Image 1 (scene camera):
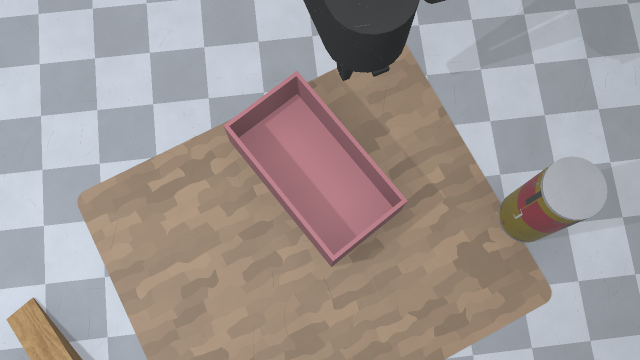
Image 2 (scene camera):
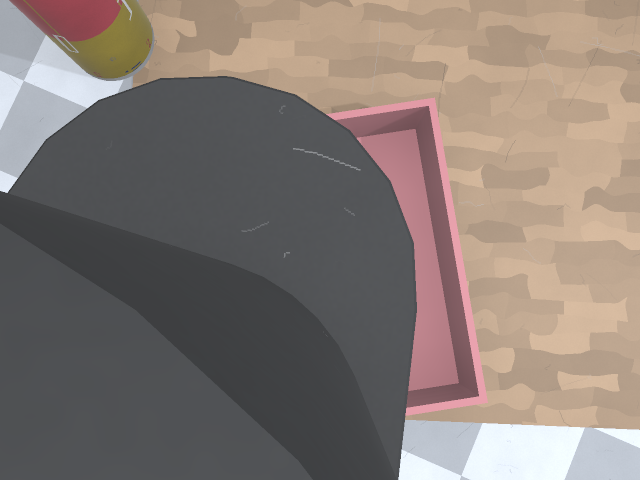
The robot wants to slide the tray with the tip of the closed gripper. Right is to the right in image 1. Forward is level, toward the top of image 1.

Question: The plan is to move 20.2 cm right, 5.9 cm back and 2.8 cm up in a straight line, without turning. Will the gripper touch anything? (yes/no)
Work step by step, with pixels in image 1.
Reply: Path of the gripper's tip: [343, 73] to [600, 131]
Height above the table: 13.4 cm to 16.2 cm
Nothing is in the way.
Answer: no
